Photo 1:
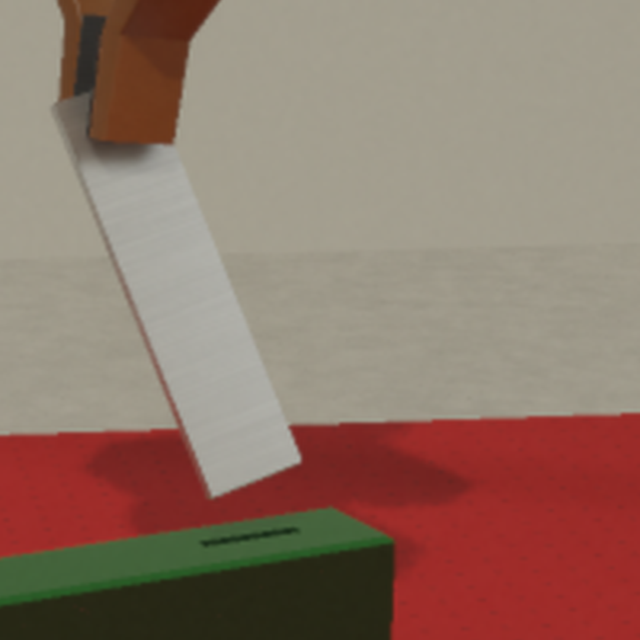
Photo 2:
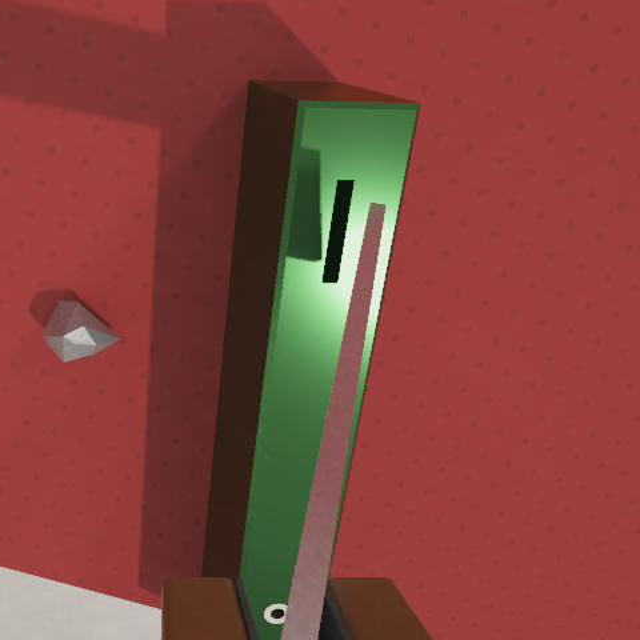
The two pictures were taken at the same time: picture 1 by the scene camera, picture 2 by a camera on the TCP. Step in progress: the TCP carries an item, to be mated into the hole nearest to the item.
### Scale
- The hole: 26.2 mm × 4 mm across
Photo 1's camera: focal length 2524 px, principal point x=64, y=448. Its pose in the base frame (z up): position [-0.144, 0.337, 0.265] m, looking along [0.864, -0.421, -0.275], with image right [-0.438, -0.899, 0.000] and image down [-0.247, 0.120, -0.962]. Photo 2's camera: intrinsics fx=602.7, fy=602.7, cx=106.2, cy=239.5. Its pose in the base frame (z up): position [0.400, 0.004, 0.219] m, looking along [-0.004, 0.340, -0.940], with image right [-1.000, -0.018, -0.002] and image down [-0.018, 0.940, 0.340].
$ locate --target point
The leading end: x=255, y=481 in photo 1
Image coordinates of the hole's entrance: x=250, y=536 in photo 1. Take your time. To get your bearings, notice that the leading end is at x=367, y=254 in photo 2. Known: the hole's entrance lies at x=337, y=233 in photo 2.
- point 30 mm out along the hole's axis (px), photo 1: x=253, y=413
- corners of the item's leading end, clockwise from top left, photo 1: x=207, y=500, x=296, y=464, x=302, y=462, x=213, y=498
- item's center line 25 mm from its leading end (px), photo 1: x=215, y=381
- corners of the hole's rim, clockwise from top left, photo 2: x=337, y=179, x=354, y=180, x=337, y=283, x=321, y=282
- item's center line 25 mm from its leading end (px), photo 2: x=354, y=322
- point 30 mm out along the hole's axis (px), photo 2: x=393, y=284
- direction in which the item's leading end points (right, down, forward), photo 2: [0.42, -0.49, 0.76]
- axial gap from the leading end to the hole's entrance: 14.0 mm
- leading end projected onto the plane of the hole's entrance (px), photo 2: x=343, y=232
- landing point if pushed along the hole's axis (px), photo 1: x=253, y=538
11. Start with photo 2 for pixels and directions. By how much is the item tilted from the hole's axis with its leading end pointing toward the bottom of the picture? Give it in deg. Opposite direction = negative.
-12
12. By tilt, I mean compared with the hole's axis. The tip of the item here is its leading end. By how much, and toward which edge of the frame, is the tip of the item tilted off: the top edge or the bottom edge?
12° toward the top edge
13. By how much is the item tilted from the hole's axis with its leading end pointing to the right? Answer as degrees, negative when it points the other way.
+25
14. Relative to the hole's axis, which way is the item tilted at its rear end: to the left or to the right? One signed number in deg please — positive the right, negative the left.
-25
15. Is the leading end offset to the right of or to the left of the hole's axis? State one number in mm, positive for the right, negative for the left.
+1.5
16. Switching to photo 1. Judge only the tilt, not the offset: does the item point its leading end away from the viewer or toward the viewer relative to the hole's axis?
toward
